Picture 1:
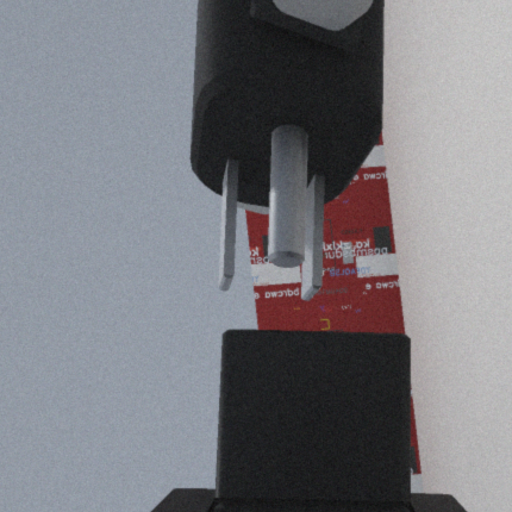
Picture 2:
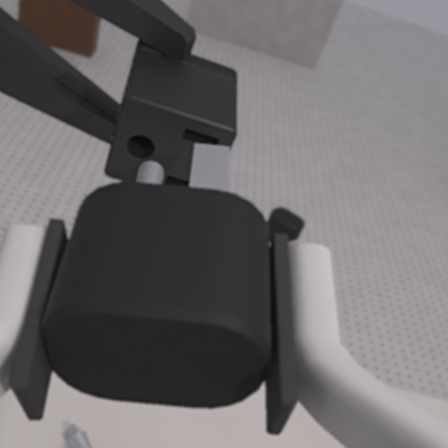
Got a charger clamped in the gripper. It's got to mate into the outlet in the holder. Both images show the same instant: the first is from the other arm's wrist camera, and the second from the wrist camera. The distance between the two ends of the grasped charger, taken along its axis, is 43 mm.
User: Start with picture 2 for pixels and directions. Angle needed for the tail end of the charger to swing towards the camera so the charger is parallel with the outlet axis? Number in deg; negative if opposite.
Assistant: 0
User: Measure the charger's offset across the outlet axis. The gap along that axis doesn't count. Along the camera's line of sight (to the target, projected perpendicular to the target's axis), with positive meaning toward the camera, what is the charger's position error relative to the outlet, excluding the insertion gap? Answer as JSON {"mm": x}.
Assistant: {"mm": 5.1}
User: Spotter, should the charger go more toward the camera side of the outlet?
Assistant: No
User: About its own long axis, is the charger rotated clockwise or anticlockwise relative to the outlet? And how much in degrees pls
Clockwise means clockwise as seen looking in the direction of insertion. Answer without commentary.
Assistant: 16° anticlockwise
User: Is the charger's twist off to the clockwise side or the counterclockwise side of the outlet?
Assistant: counterclockwise
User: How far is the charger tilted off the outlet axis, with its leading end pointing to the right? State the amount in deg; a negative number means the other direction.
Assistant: 1
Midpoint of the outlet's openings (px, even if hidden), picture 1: (316, 356)
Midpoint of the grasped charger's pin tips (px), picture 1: (276, 278)
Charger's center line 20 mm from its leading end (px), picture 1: (281, 141)
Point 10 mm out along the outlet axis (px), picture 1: (317, 283)
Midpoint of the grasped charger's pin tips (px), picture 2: (182, 172)
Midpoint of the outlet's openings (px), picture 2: (167, 155)
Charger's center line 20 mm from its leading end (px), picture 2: (171, 247)
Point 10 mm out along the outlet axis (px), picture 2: (163, 186)
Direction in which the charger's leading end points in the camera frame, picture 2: [0.07, -0.75, 0.65]
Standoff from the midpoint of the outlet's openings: 11.5 mm
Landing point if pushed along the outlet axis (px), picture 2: (186, 136)
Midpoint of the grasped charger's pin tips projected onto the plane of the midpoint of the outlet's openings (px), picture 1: (274, 359)
